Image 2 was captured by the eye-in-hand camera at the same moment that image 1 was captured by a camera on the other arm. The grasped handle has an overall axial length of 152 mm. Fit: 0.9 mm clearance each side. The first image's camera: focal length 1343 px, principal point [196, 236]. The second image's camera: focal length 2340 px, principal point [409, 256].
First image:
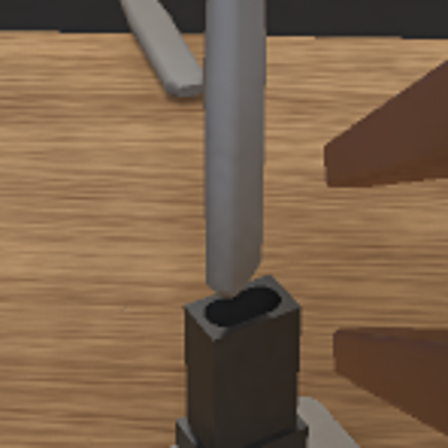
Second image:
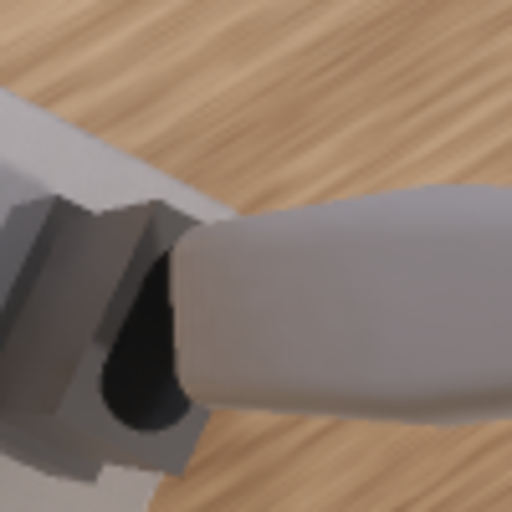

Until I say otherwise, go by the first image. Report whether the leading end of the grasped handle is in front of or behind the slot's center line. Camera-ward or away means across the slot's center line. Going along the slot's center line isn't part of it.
In front
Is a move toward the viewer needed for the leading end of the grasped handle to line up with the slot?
No
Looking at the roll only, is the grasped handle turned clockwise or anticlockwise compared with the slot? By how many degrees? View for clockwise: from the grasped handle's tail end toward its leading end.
Anticlockwise, 30°
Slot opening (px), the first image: [242, 306]
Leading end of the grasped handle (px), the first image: [234, 284]
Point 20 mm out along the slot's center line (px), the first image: [243, 232]
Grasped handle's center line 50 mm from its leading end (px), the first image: [235, 82]
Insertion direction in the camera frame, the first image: [0.02, 0.79, 0.61]
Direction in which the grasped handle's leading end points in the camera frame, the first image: [0.01, 0.79, 0.61]
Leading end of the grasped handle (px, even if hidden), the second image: [201, 316]
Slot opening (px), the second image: [170, 338]
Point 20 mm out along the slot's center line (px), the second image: [236, 337]
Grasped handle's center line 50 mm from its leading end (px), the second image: [410, 306]
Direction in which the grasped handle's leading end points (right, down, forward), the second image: [-0.37, 0.04, 0.93]
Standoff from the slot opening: 7.0 mm
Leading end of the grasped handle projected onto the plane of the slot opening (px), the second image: [179, 317]
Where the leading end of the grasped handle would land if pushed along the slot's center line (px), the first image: [234, 309]
